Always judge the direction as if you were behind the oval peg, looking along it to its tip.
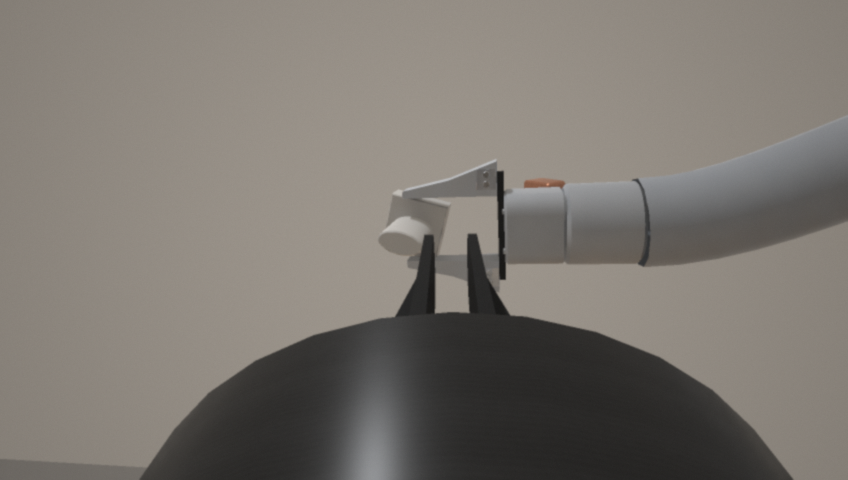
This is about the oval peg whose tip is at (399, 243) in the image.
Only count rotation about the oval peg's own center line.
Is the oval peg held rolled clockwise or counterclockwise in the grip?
Counterclockwise
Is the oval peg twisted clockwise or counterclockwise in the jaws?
Counterclockwise
